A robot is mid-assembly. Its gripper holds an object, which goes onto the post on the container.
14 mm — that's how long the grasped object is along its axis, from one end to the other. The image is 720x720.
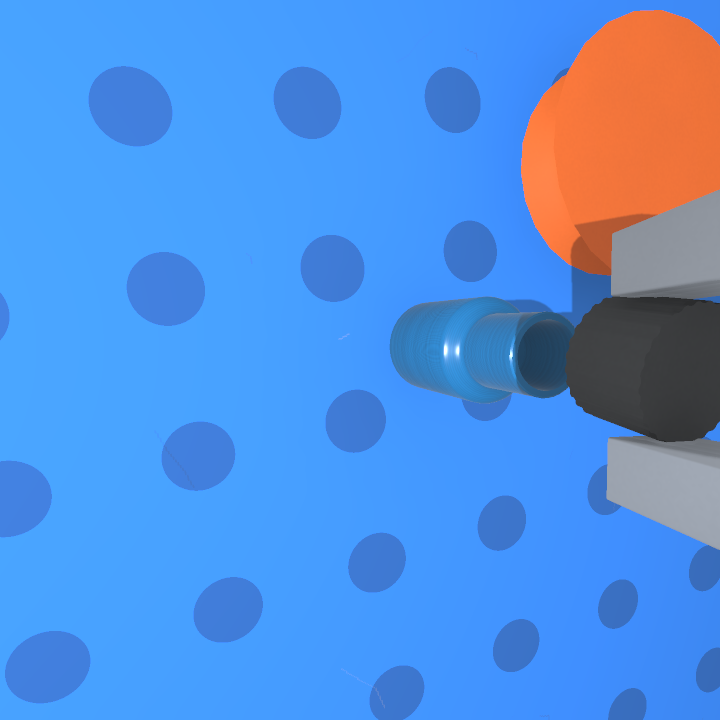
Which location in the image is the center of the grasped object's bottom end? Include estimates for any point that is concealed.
(615, 357)
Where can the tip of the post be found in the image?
(547, 355)
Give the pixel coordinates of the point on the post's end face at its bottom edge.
(543, 398)
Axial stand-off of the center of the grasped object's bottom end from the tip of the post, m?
0.0107 m
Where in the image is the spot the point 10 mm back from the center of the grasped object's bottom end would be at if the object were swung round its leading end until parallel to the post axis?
(669, 360)
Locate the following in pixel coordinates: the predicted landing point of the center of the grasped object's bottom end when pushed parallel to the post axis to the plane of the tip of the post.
(569, 353)
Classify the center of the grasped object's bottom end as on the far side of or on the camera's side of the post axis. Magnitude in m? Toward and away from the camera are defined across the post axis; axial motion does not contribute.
Far side, 0.0047 m
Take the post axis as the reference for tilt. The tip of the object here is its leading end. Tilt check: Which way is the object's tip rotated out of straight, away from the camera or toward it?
The tip is rotated 2.6° toward the camera.
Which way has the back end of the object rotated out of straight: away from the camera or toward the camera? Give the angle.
Away from the camera, 2.6°
